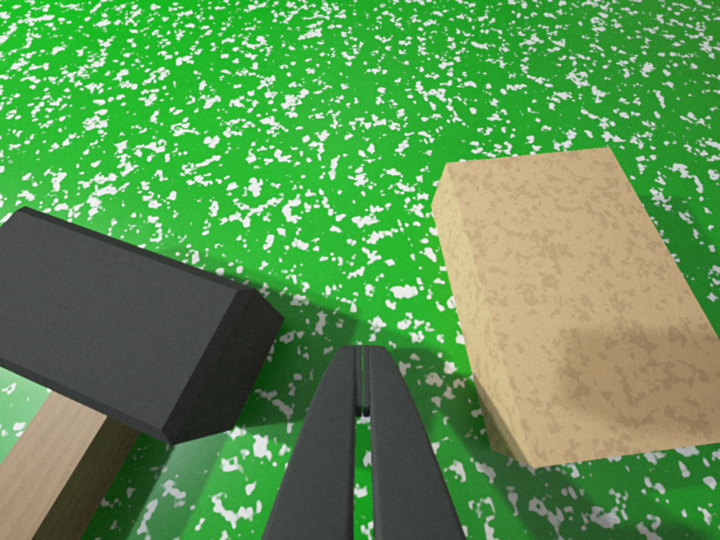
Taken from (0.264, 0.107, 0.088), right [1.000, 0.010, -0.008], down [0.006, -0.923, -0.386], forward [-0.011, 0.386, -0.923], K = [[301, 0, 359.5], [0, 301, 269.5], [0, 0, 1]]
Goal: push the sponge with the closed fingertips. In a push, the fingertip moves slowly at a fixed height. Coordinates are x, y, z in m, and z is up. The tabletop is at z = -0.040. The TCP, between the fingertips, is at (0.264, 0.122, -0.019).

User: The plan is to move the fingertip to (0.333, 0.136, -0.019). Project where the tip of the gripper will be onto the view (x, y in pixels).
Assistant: (552, 311)

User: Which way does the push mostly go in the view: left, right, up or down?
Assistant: right

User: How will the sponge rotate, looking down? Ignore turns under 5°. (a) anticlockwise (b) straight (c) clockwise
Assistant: a
